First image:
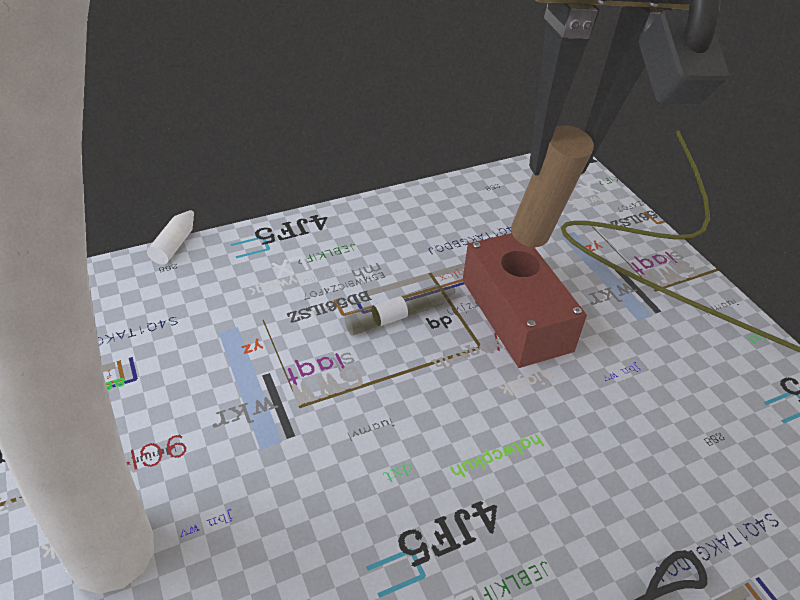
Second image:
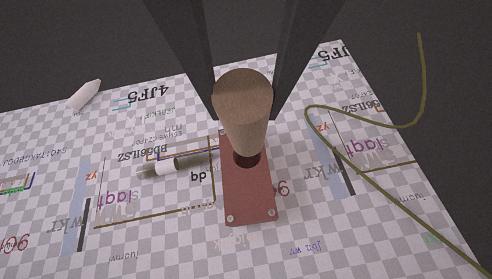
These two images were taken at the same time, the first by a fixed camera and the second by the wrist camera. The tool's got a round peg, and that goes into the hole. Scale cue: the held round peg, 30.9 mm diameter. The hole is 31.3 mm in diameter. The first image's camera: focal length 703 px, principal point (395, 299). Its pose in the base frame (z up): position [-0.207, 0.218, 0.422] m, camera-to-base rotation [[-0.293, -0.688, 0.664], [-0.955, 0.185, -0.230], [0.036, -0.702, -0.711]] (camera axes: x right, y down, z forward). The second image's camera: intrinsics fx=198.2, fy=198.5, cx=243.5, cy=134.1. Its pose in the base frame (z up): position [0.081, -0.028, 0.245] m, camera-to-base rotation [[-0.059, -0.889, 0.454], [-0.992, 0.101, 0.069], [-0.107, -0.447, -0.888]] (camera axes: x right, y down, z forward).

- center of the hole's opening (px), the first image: (520, 263)
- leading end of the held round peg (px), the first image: (530, 231)
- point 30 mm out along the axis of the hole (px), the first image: (526, 235)
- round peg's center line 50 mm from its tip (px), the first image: (550, 186)
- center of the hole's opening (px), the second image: (247, 154)
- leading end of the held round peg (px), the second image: (247, 140)
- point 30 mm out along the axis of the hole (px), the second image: (244, 143)
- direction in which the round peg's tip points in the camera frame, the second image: [0.05, 0.27, 0.96]
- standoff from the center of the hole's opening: 31 mm
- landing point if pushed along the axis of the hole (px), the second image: (250, 152)
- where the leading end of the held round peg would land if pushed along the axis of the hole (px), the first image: (523, 261)
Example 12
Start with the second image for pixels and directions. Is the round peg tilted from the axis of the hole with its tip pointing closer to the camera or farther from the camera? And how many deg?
farther, 11°
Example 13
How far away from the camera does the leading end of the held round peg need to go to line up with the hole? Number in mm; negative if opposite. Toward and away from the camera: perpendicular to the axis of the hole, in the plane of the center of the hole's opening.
-1
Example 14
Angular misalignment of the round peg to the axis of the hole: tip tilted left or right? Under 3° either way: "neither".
neither
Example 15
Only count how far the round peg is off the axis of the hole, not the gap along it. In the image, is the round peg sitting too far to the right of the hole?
Yes
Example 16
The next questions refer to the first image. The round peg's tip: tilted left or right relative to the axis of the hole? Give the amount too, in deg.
left, 8°
